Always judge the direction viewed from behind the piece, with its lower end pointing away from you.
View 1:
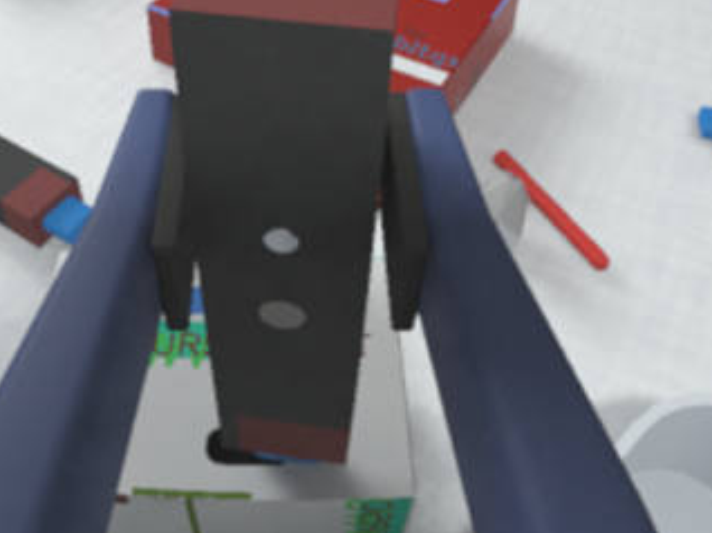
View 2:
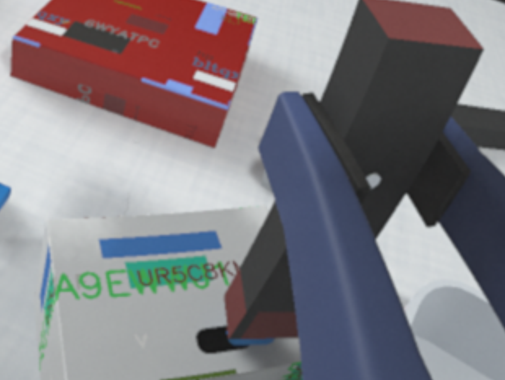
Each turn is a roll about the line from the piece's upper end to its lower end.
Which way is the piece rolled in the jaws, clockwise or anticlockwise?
clockwise
